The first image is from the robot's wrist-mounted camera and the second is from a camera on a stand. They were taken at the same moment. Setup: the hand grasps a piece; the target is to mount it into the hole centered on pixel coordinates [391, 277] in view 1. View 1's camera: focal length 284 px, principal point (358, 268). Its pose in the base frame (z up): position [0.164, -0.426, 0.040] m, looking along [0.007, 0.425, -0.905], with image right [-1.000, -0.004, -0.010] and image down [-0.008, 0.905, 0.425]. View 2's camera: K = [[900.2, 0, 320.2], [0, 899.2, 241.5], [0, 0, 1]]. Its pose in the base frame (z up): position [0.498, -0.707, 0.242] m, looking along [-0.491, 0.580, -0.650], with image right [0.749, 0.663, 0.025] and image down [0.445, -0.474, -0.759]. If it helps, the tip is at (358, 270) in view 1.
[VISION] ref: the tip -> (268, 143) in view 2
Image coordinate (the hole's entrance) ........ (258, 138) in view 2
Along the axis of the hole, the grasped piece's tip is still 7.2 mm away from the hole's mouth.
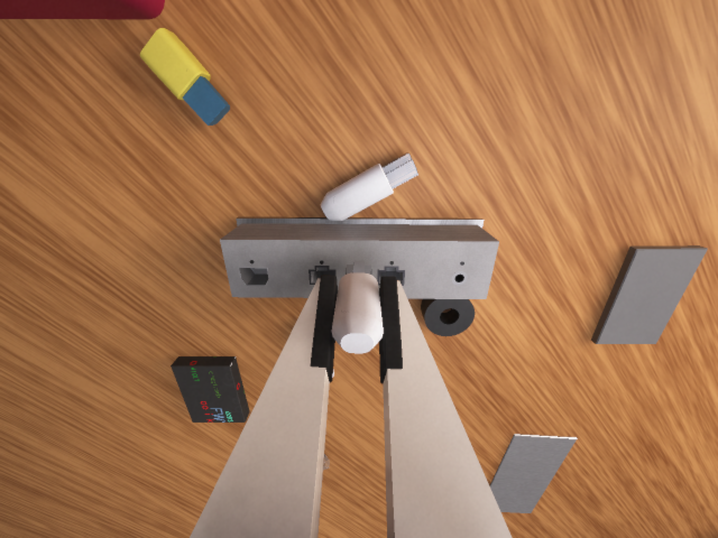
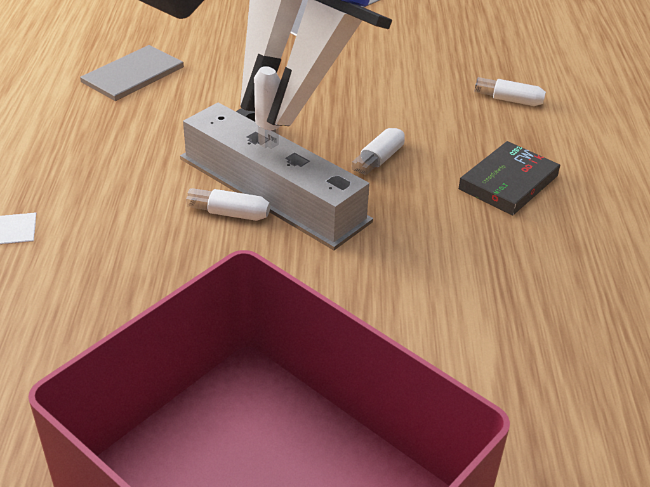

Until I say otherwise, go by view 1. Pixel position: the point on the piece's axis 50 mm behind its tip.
(357, 338)

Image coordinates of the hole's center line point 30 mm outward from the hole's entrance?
(397, 310)

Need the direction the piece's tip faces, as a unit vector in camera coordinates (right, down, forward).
[0.01, -0.43, 0.90]

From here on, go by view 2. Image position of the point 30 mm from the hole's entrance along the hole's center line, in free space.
(257, 98)

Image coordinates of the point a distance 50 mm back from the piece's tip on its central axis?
(267, 74)

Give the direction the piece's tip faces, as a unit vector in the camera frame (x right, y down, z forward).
[-0.03, 0.76, 0.65]

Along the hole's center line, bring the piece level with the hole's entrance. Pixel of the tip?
(268, 152)

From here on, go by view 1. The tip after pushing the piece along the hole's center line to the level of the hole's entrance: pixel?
(359, 264)

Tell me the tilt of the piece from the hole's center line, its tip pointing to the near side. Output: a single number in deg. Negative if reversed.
0

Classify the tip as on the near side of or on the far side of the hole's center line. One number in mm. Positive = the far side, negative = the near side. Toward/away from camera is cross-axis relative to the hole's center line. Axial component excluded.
-9

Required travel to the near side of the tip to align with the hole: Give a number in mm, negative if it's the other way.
-9

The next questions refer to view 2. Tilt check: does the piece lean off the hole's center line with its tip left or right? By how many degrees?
0 degrees
